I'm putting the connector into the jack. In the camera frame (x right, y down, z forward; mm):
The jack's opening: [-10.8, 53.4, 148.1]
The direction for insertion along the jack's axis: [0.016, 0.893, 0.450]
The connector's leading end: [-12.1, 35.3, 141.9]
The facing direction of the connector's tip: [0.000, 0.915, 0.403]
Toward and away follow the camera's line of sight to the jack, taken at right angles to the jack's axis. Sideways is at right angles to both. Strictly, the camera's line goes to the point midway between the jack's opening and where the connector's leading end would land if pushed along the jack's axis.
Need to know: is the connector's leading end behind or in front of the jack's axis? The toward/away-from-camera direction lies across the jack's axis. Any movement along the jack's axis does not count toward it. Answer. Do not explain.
behind

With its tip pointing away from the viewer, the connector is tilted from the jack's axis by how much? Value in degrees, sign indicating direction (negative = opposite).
-3

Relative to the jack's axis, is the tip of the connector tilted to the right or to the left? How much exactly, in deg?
left, 1 degree

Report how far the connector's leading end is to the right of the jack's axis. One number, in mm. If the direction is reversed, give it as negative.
-0.7
